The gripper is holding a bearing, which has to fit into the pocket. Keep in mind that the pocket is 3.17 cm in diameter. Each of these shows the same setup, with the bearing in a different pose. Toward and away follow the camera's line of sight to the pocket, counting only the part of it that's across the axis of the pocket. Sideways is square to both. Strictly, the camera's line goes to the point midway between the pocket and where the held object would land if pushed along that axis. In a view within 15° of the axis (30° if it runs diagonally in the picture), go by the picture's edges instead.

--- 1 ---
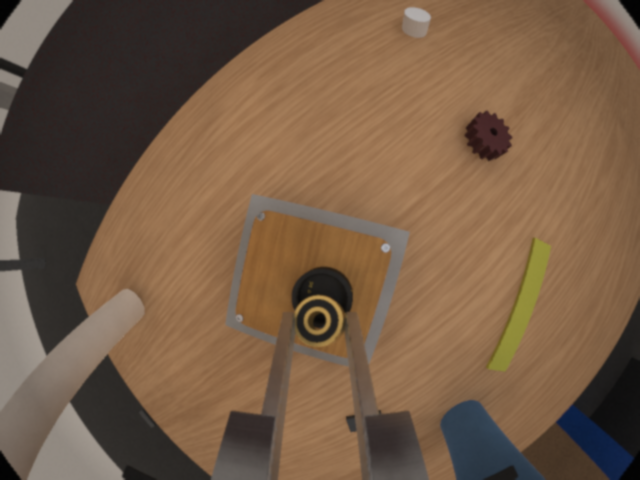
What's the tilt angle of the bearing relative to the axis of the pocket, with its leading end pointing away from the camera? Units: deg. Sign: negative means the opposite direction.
18
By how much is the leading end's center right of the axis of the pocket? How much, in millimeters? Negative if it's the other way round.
6.5
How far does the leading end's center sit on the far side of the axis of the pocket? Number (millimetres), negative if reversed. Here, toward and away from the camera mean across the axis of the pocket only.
11.0
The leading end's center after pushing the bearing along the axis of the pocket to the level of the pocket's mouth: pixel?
(323, 318)

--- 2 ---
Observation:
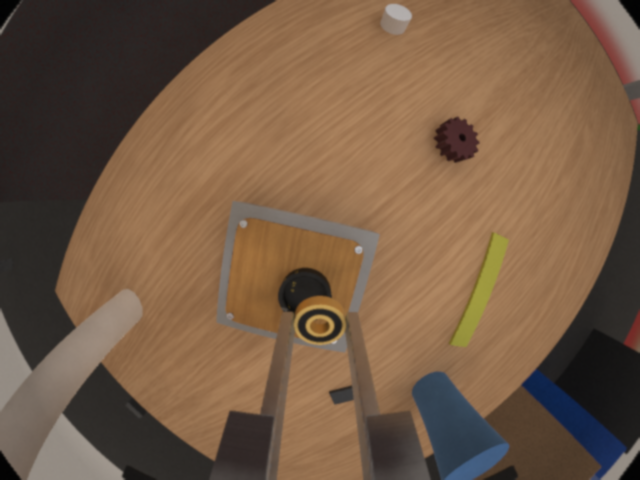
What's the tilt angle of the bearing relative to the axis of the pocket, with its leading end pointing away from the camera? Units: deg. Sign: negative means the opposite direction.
-11
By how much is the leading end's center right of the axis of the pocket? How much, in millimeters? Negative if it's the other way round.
11.0
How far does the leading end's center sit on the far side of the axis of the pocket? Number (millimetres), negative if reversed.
0.0
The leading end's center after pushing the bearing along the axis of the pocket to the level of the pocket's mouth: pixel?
(319, 299)

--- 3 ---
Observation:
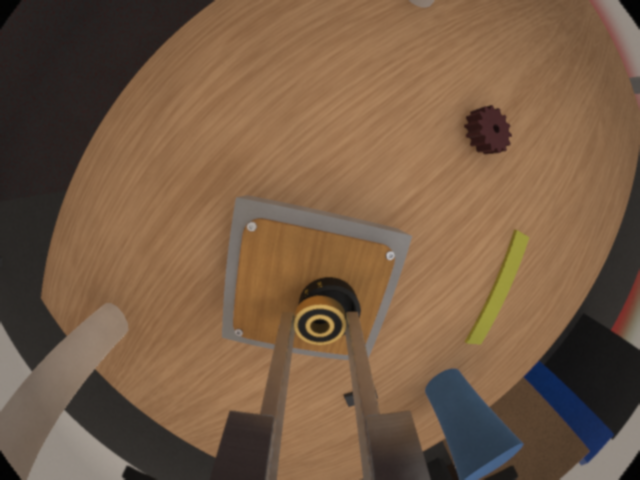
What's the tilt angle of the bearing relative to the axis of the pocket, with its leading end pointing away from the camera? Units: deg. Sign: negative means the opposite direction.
-5
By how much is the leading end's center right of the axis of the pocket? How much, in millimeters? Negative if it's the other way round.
-6.3
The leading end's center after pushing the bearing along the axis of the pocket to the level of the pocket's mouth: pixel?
(319, 314)

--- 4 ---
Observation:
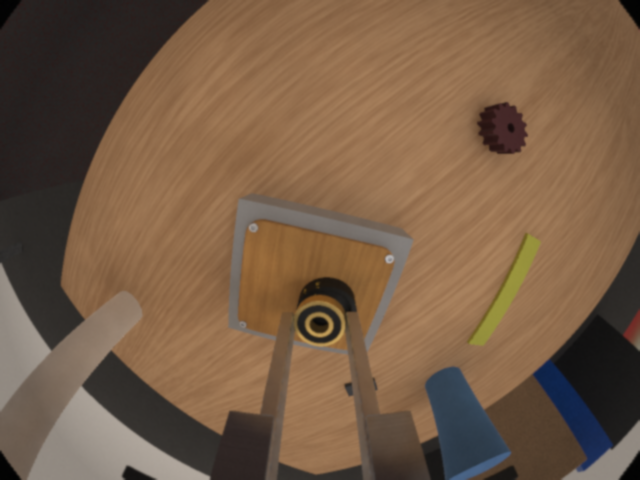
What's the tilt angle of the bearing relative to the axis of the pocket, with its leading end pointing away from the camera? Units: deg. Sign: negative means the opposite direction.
9
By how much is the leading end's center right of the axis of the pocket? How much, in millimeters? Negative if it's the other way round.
-3.5
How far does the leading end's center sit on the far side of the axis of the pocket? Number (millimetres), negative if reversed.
-2.6
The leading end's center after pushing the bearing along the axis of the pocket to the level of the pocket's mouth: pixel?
(321, 309)

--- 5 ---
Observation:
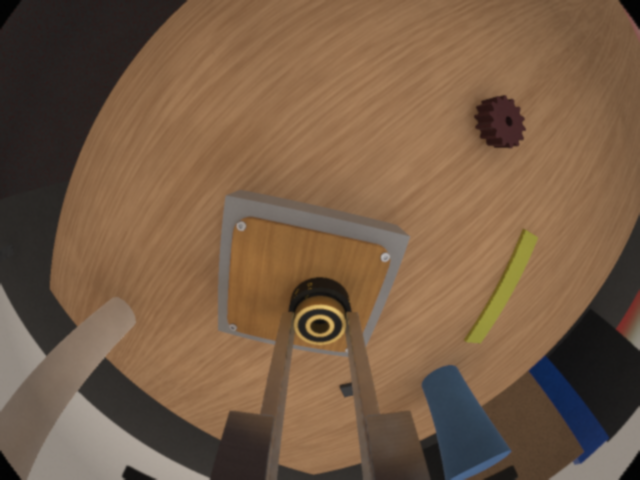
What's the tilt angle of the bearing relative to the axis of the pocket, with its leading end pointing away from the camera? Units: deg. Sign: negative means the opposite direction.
0
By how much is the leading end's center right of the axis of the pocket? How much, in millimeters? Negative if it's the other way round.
0.0
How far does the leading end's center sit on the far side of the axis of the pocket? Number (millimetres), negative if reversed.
0.0
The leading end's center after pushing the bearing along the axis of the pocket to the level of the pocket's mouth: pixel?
(319, 314)

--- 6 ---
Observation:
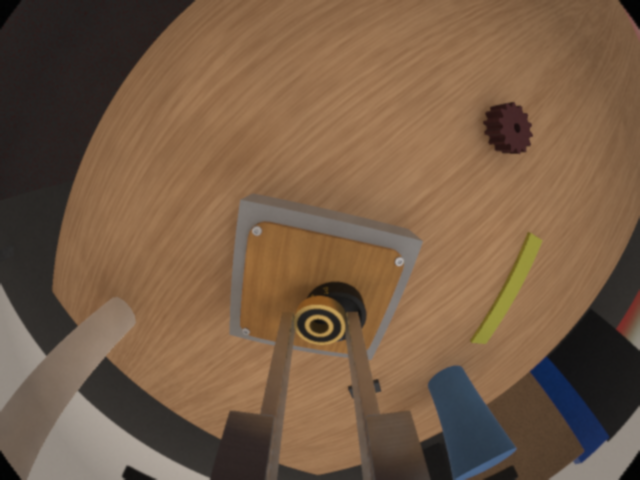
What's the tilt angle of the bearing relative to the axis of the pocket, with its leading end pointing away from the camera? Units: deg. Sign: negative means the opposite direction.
0
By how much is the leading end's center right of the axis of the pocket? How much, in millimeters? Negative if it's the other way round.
-8.9
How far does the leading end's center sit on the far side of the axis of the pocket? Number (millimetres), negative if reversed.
-3.6
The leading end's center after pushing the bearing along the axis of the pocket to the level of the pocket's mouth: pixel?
(320, 315)

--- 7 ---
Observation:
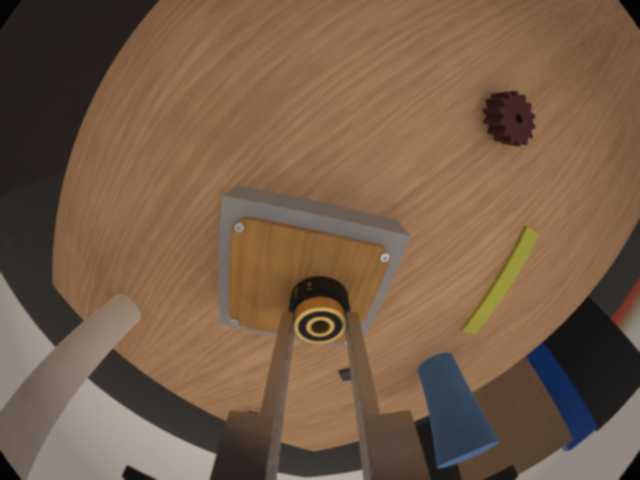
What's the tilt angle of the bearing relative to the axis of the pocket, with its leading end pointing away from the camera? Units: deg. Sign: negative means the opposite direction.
0
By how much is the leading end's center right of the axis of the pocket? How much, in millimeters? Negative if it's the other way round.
-0.1
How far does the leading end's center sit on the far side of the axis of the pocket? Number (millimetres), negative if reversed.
-2.3
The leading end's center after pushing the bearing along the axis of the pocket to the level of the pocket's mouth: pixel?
(319, 310)

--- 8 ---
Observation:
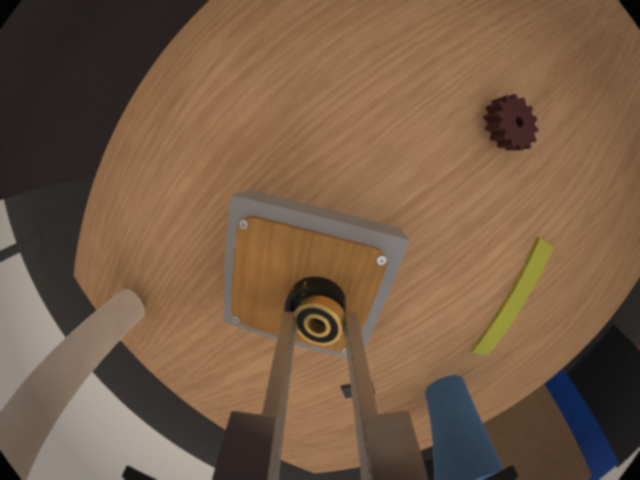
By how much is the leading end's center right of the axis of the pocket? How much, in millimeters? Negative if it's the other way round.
5.2
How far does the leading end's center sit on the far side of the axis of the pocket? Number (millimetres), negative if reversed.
-2.5
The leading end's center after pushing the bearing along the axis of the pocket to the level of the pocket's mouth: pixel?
(323, 311)
